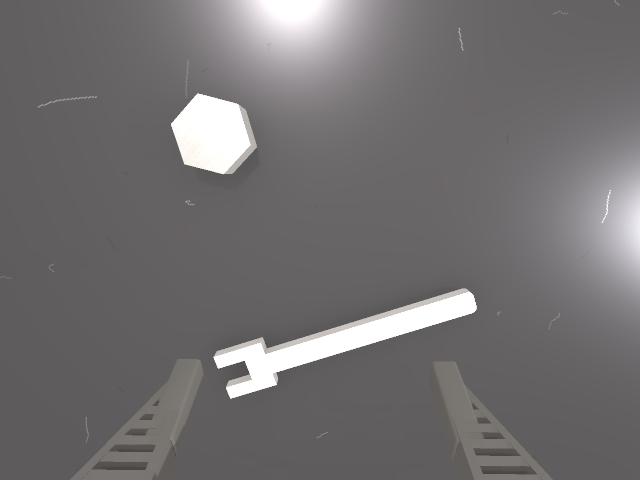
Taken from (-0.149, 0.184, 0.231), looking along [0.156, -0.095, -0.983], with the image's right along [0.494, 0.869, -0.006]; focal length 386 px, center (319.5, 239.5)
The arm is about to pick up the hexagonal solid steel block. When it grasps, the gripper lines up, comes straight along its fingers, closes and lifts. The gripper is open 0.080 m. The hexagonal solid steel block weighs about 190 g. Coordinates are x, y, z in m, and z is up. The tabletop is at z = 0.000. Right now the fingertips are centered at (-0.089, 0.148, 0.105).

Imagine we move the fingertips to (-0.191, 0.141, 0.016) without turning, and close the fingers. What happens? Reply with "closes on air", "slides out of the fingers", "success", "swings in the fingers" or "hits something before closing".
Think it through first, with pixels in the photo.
Open fingertips: (140, 139) and (288, 140)
Their height above the table: 0.016 m
Way in: clear.
The fingers overlap it by 0.006 m from their tips.
Width at the pads: 0.039 m
Once gripped, the pads press on it about 10° from head-on.
Weight: about 190 g
Center of mass: (216, 136)
The pads can hold that.
Answer: success
